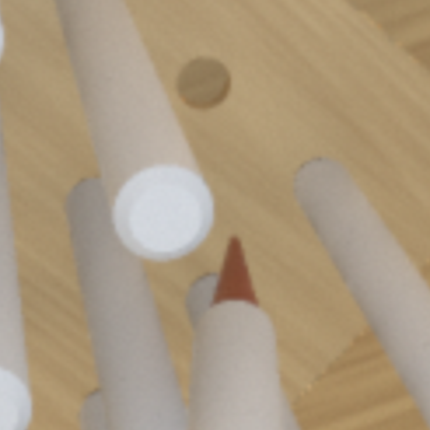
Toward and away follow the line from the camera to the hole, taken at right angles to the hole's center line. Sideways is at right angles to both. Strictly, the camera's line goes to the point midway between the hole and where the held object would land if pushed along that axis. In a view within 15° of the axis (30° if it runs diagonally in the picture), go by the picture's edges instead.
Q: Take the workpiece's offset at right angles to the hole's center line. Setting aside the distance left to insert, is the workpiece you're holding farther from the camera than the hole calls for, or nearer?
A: Farther
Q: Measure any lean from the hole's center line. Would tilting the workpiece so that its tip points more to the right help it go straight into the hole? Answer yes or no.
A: no
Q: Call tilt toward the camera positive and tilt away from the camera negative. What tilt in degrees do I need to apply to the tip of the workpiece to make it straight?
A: +10°
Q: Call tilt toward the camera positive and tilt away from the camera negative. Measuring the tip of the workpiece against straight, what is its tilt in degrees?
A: -10°
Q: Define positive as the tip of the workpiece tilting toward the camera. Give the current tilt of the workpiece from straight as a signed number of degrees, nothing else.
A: -10
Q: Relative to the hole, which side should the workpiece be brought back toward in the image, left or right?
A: Right
